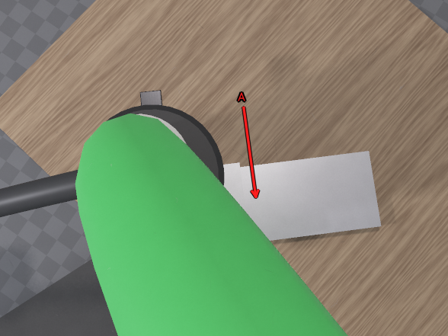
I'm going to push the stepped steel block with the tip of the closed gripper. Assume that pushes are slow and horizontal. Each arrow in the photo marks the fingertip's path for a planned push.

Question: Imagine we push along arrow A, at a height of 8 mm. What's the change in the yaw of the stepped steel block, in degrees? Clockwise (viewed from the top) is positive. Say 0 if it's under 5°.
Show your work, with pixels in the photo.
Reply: The push goes from (243, 107) to (255, 196).
In the photo, it goes mostly down.
The center of mass is at (259, 202).
The push's line passes through the center of mass.
Pushing down, through the center of mass, slides it with almost no turn.
Answer: 0
